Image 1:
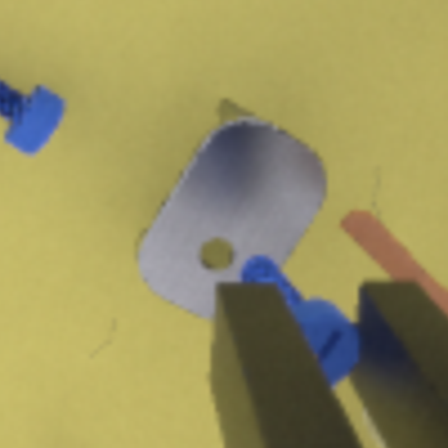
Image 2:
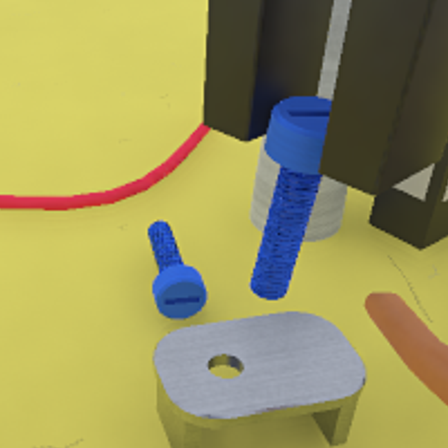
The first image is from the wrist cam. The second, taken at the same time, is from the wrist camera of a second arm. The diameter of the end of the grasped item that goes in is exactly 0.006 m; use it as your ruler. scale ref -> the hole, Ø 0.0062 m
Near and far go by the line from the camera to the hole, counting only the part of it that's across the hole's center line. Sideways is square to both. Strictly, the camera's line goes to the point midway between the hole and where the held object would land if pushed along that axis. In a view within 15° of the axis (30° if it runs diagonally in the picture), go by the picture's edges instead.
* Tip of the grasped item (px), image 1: (258, 272)
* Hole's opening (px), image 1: (216, 255)
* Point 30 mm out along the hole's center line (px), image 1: (248, 332)
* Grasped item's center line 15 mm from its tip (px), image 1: (288, 311)
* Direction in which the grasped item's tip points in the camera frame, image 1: [-0.10, -0.34, 0.93]
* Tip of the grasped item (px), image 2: (268, 288)
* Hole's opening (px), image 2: (225, 366)
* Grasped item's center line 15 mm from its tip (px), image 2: (290, 208)
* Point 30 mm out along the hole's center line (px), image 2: (242, 212)
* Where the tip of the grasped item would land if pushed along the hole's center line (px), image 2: (256, 366)
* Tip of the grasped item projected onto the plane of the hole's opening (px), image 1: (239, 234)
